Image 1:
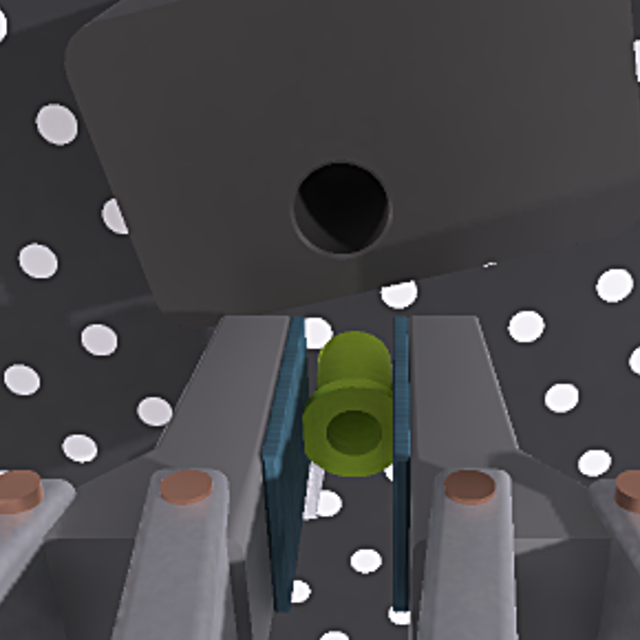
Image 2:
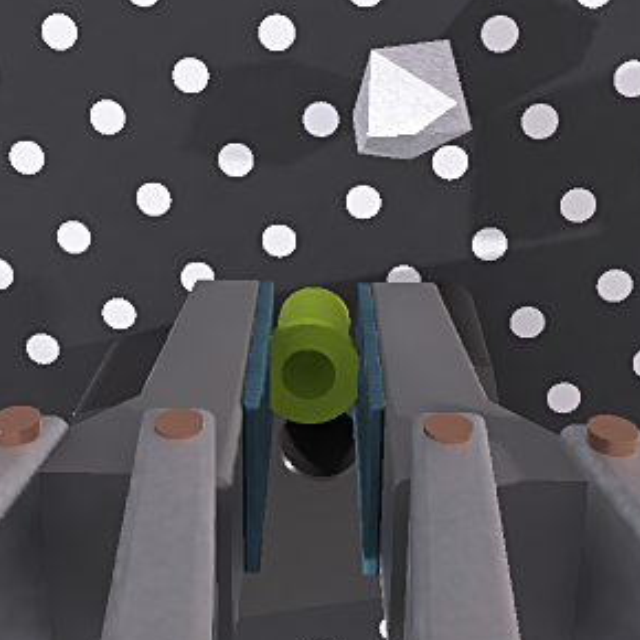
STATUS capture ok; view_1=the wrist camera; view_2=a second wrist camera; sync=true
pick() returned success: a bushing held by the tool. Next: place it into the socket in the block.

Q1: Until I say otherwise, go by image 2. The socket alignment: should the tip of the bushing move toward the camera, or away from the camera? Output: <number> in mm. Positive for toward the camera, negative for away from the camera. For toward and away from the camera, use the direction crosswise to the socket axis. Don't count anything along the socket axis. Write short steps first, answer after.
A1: Image 2: leading end at [314, 320], socket at [320, 443]
Image 1: leading end at [354, 363], socket at [341, 210]
Let g be the gap along the axis, d the offset away from image 2's camera, and s the offset to the right in image 2
s ≈ -2.6 mm
In image 2 it looks -16.9 mm out along the axis: 0.54 g + 0.84 d + 0.01 s = -16.9
In image 1 it looks 20.8 mm out along the axis: 0.34 g - 0.94 d - 0.01 s = 20.8
Solving: g = 2.0 mm, d = -21.4 mm
Answer: -21.4
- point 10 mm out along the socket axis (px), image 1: [340, 239]
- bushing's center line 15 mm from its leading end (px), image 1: [354, 424]
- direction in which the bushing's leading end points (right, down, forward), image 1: [-0.04, -0.53, 0.85]
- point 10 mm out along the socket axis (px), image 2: [318, 483]
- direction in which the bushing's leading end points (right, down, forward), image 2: [0.05, -0.22, 0.97]
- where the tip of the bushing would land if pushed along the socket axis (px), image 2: [314, 314]
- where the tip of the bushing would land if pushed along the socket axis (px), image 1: [354, 356]

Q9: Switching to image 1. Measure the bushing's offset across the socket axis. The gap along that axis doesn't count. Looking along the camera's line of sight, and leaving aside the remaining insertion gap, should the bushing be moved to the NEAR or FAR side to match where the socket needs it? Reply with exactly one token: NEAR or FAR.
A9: NEAR
